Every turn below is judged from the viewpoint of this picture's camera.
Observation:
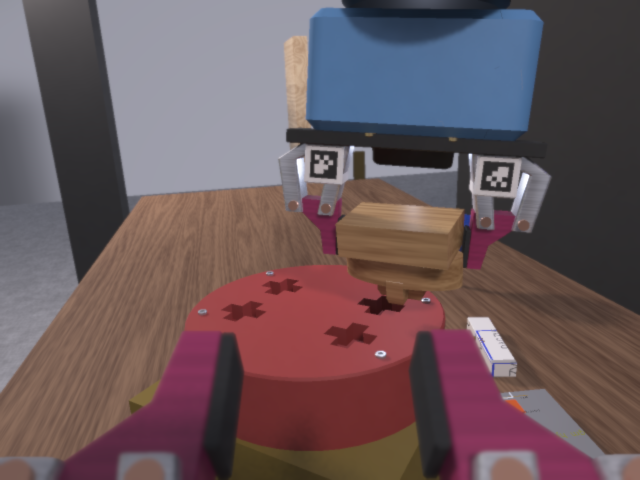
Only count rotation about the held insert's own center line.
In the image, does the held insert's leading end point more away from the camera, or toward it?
Away
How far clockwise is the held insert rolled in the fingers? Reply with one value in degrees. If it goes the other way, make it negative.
15
